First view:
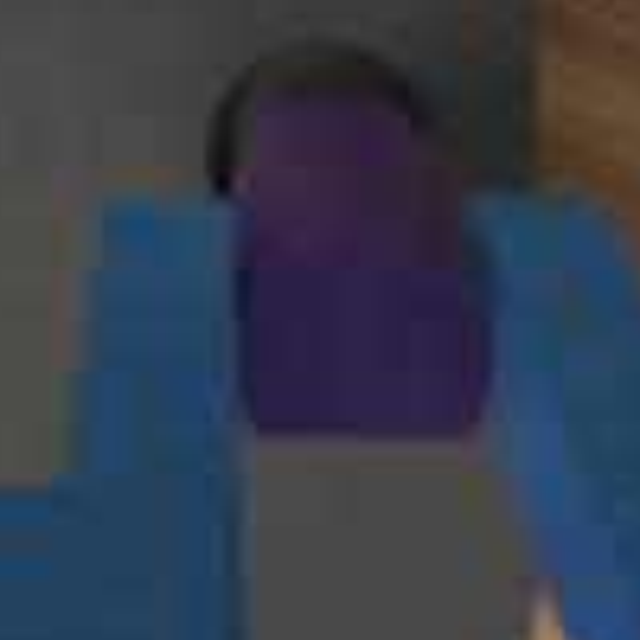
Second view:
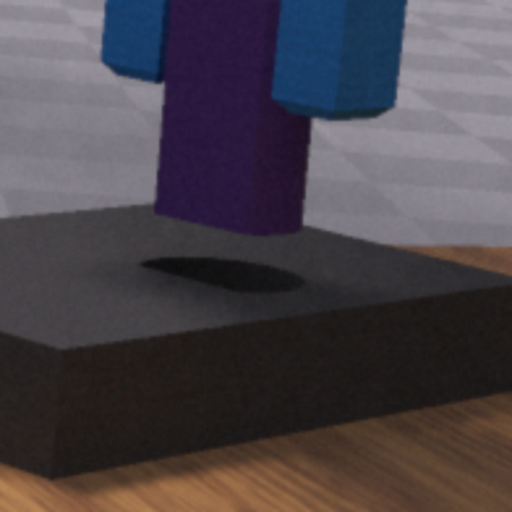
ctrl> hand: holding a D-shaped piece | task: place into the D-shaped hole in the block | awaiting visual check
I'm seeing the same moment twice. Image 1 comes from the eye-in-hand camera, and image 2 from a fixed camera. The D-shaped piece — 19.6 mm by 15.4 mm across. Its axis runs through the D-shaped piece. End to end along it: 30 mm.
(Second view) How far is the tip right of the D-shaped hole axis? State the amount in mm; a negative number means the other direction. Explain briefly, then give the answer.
Tip at (227, 221), D-shaped hole at (222, 274)
Gap along the axis ≈ 7.3 mm
Pushed straight in, it lands at (222, 276)
Its miss has a component of 0.1 px left
Scale that way ≈ 7.6 px/mm
Offset = 0.1 / 7.6 = 0.0 mm
Answer: 0.0

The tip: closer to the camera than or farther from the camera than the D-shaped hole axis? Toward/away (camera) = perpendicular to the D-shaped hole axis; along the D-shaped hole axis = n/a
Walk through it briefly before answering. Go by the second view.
The second view: tip at (227, 221), D-shaped hole at (222, 274)
The first view: tip at (335, 195), D-shaped hole at (320, 154)
Let g be the gap along the axis, d the offset away from the second view's camera, and s the offset to the right in the second view
s ≈ 0.0 mm
In the second view it looks 6.9 mm out along the axis: 0.98 g + 0.19 d = 6.9
In the first view it looks 3.8 mm out along the axis: 0.37 g - 0.82 d - 0.45 s = 3.8
Solving: g = 7.3 mm, d = -1.3 mm
Answer: Closer
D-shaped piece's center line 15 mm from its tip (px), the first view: (347, 269)
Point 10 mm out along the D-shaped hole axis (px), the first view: (328, 196)
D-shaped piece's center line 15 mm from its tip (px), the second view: (237, 106)
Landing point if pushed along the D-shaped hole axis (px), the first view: (329, 165)
